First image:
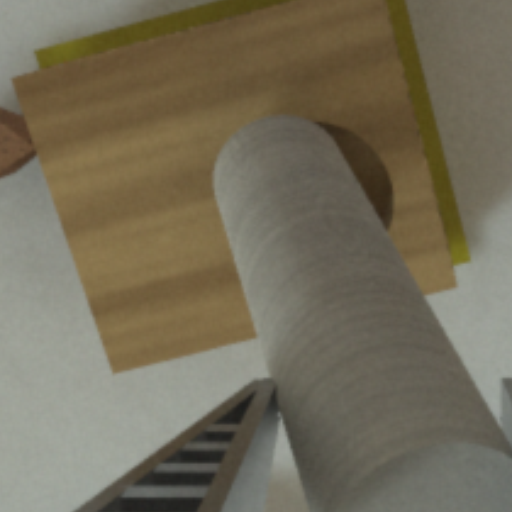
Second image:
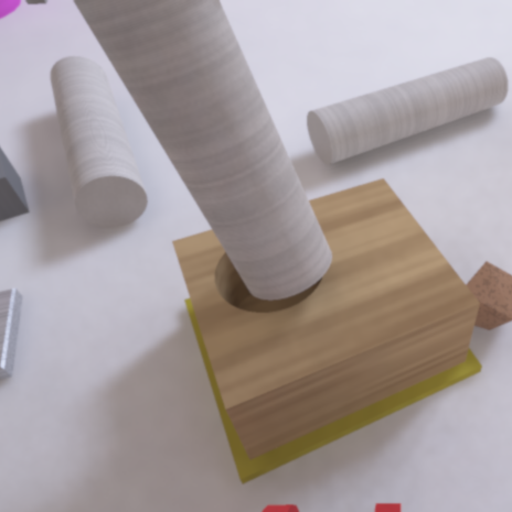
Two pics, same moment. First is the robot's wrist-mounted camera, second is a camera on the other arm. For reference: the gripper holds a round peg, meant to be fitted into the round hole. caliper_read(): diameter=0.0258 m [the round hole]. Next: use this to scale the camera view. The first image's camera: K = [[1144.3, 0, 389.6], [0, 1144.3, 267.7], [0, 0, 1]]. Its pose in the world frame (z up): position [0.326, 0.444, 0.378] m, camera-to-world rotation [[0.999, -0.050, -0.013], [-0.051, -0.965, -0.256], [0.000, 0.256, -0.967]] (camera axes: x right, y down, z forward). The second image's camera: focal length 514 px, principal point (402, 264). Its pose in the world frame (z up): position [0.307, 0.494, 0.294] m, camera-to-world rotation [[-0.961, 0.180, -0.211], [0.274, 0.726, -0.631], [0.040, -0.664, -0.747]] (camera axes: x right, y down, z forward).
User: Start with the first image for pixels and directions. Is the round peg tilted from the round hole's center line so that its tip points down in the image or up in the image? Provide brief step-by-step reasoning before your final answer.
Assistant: Tip at (279, 177)
50 mm back along its center line: (351, 343)
If it were straight, that would be at (237, 258)
The difference has a component of 92.7 px down in the image
At about 8.42 px/mm, that's 92.7 / 8.42 = 11.0 mm
Its back end leans asin(11.0 / 50) = 13° that way, so its tip points up in the image
=> up

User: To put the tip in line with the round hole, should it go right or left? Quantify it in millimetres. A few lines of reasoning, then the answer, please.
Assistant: Tip at (279, 177), round hole at (313, 202)
Gap along the axis ≈ 4.8 mm
Pushed straight in, it lands at (282, 172)
Its miss has a component of 30.2 px left
Scale that way ≈ 6.32 px/mm
Offset = 30.2 / 6.32 = 4.8 mm
=> right, 4.8 mm

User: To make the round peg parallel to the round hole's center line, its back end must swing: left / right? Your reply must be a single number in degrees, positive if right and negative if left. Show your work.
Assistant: Tip at (279, 177)
50 mm back along its center line: (351, 343)
If it were straight, that would be at (237, 258)
The difference has a component of 109.8 px right
At about 8.78 px/mm, that's 109.8 / 8.78 = 12.5 mm
Its back end leans asin(12.5 / 50) = 14° that way, so its tip points left
=> -14

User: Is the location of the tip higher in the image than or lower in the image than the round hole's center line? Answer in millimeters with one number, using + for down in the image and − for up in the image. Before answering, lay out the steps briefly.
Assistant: Tip at (279, 177), round hole at (313, 202)
Gap along the axis ≈ 4.8 mm
Pushed straight in, it lands at (282, 172)
Its miss has a component of 30.5 px up in the image
Scale that way ≈ 6.22 px/mm
Offset = 30.5 / 6.22 = 4.9 mm
=> -4.9
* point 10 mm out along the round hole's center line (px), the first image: (308, 216)
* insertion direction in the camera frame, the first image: [0.00, -0.26, 0.97]
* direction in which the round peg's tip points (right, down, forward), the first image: [-0.25, -0.45, 0.85]
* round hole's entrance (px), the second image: (270, 269)
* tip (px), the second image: (289, 268)
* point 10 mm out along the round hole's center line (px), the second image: (263, 240)
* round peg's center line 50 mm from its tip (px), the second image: (174, 47)
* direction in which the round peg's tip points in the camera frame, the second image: [0.26, 0.75, 0.61]
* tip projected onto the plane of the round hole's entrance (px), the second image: (292, 281)
